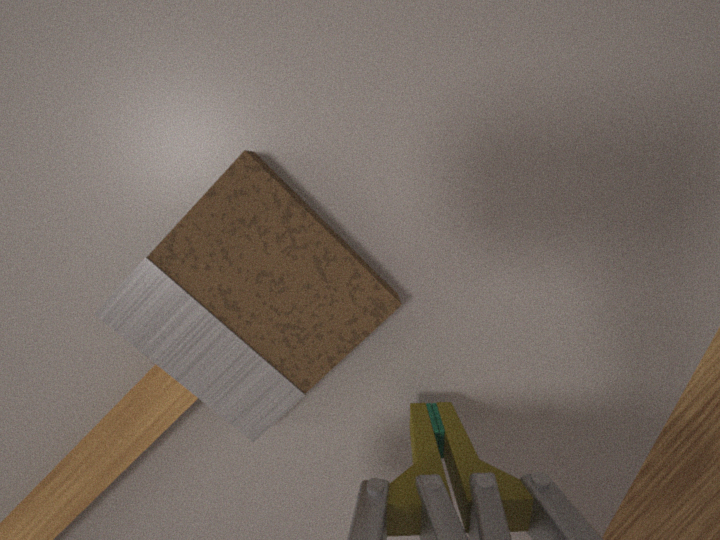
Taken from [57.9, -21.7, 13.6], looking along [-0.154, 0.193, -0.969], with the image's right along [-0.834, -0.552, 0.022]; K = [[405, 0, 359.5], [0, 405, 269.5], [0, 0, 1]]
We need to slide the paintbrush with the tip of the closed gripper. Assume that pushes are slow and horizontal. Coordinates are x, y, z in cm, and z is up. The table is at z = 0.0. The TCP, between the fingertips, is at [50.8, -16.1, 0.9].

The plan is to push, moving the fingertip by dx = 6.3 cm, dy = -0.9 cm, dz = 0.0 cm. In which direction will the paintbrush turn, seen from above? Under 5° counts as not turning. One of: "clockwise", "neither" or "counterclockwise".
counterclockwise
